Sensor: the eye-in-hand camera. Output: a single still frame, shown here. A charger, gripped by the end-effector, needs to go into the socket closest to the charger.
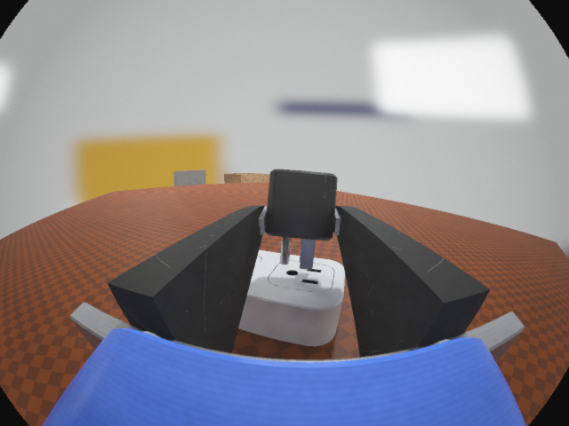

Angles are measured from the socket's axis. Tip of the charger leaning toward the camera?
Yes
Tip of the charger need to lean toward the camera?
No
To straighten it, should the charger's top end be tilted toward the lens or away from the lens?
Toward the lens, 12 degrees.
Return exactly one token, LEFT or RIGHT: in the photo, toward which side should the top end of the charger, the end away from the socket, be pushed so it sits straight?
LEFT
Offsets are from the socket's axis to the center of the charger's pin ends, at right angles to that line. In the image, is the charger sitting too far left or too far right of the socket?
Left
